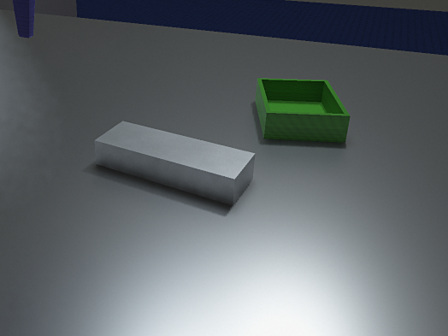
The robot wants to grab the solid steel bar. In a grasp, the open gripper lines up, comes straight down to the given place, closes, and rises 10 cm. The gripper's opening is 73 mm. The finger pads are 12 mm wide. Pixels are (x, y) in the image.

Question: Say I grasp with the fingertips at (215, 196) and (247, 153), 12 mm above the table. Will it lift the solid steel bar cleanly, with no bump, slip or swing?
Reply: No.
